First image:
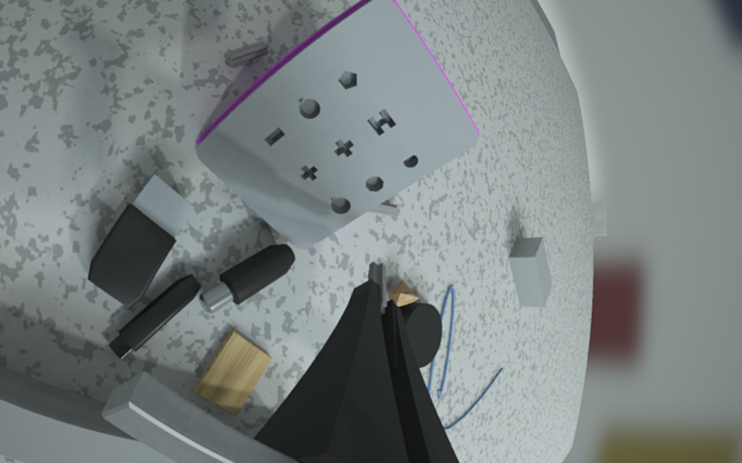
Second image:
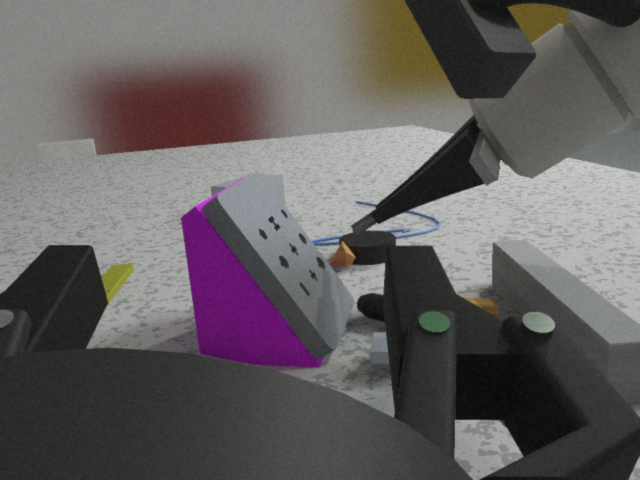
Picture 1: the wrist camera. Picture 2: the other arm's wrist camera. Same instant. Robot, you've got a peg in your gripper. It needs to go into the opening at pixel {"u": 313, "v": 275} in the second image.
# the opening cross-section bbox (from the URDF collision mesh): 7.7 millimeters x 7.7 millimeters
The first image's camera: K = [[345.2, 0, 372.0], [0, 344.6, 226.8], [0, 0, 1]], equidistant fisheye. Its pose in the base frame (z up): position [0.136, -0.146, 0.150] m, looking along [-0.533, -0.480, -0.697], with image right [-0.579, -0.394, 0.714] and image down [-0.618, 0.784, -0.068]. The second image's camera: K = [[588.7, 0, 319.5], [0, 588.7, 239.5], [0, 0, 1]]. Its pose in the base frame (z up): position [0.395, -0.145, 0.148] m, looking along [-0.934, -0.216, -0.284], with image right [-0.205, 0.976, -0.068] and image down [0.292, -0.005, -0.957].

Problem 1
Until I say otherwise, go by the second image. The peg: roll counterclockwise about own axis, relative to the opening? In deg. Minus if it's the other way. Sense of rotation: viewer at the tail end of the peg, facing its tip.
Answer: 0
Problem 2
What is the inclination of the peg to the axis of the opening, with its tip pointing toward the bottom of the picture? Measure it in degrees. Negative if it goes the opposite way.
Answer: -1
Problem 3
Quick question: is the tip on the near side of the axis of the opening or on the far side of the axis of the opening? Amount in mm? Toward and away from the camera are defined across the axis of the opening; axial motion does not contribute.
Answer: 42.6 mm to the far side
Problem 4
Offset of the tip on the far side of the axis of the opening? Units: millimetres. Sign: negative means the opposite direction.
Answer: 42.6
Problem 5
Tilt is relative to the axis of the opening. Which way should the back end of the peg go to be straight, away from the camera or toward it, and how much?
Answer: Away from the camera, 8 degrees.
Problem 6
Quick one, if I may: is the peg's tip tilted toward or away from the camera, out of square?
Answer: Away
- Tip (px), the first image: (376, 267)
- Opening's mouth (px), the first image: (309, 173)
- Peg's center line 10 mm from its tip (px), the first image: (376, 282)
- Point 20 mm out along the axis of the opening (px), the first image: (304, 199)
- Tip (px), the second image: (354, 230)
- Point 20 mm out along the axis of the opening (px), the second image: (341, 257)
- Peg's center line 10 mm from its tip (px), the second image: (366, 222)
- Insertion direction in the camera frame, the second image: [-0.78, 0.53, 0.34]
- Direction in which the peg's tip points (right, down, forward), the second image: [-0.73, 0.49, 0.47]
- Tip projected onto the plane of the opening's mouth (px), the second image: (326, 249)
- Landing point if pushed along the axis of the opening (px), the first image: (373, 234)
